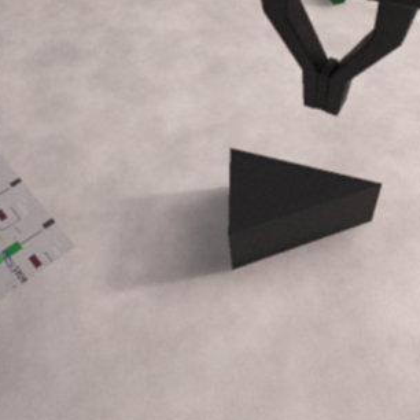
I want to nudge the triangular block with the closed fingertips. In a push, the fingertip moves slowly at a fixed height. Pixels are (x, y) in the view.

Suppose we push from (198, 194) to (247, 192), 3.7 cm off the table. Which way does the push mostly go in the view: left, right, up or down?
right

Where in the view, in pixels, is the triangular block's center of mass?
(279, 206)

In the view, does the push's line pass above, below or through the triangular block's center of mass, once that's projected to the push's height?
Through it

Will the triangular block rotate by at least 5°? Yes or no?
No
